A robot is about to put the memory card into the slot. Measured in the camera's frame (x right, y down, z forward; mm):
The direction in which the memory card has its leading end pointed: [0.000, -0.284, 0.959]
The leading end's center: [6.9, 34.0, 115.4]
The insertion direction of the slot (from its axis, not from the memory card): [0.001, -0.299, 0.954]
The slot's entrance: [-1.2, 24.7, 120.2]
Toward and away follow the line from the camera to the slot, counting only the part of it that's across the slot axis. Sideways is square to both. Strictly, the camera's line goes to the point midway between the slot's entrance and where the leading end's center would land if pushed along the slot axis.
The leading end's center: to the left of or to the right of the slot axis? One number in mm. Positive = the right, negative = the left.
7.8
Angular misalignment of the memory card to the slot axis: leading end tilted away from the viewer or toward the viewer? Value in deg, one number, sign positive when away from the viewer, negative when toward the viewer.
1
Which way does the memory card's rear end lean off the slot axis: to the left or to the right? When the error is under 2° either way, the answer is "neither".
neither
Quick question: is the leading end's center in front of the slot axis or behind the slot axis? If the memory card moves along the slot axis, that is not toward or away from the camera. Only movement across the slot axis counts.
Behind
